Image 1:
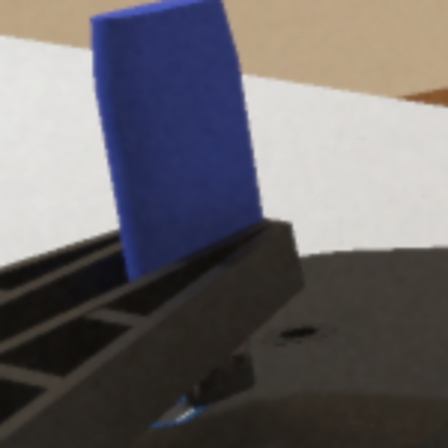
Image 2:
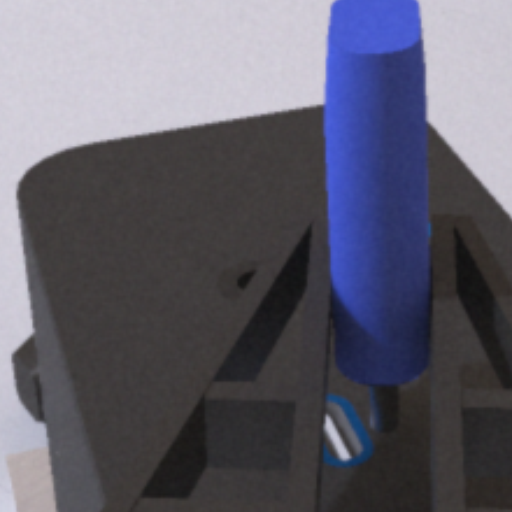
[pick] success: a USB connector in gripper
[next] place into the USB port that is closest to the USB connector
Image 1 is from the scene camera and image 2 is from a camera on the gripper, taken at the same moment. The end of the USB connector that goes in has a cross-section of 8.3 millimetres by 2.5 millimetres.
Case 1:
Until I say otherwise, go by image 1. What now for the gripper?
Turn the USB connector 19.9 degrees counterclockwise, as seen from its tail end. Shift the USB connector 4.0 mm left and 2.5 mm away from the camera. Then guide it straight in.
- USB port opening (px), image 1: [182, 409]
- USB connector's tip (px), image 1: [222, 396]
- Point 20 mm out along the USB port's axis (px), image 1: [147, 210]
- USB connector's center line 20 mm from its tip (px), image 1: [188, 194]
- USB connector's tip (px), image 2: [385, 406]
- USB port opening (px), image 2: [334, 429]
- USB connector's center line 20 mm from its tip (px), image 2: [379, 210]
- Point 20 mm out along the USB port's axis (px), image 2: [326, 233]
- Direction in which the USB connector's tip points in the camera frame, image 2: [0.03, 0.92, 0.39]
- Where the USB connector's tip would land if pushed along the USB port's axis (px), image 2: [385, 419]
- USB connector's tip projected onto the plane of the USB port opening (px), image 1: [224, 409]
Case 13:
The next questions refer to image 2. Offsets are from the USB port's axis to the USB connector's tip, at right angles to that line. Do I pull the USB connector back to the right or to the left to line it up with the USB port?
left
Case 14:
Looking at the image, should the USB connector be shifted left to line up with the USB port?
Yes
